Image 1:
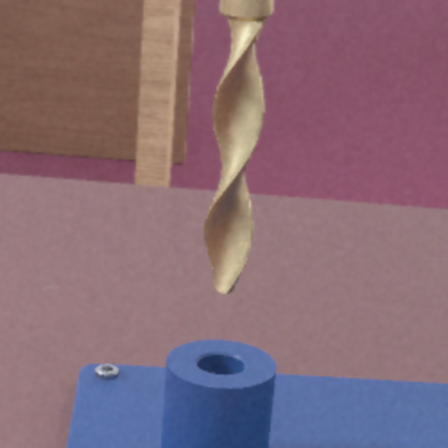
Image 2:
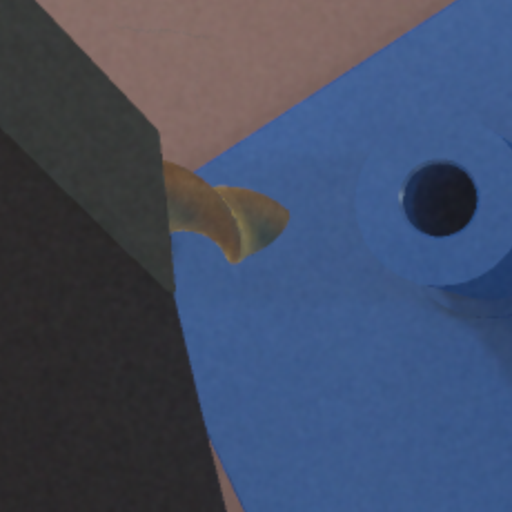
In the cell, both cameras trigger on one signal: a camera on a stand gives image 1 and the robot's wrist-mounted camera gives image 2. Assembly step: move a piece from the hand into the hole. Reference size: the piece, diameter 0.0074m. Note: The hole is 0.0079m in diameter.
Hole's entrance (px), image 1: (221, 363)
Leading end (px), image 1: (224, 284)
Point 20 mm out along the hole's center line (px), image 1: (230, 250)
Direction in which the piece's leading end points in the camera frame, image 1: [-0.01, 0.88, 0.47]
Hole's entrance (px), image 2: (438, 199)
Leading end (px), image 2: (259, 232)
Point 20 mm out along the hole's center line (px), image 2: (376, 171)
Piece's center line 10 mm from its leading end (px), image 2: (216, 219)
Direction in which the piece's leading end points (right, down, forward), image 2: [0.52, 0.19, 0.83]
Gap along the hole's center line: 19.8 mm
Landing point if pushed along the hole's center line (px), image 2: (330, 252)
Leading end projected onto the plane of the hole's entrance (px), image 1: (214, 399)
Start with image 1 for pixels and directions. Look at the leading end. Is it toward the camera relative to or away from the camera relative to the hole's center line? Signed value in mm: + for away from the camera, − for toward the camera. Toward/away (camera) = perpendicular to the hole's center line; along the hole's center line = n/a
-13.1
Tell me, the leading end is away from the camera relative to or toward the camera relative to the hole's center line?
Toward
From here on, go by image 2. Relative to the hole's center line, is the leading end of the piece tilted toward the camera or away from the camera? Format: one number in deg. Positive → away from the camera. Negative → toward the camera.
0
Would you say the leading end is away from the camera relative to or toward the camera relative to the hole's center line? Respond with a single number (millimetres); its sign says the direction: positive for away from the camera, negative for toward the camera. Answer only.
9.2
